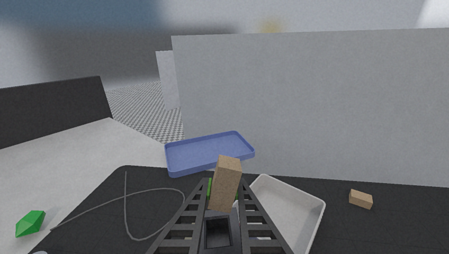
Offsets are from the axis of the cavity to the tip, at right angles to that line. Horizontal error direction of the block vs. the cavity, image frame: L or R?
R
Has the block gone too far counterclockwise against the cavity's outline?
No
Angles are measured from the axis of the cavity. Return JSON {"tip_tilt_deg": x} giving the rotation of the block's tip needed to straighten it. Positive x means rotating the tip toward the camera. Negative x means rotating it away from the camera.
{"tip_tilt_deg": -12}
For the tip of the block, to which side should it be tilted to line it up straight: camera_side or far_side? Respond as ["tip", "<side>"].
["tip", "far_side"]
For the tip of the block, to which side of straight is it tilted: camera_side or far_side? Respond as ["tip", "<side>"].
["tip", "camera_side"]
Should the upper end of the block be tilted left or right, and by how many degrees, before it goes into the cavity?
Left, 16 degrees
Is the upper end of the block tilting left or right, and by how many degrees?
Right, 16 degrees
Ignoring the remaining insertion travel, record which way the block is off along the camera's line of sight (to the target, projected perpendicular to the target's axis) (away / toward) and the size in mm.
Away, 3 mm
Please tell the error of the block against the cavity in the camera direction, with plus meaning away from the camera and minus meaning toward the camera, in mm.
+3 mm
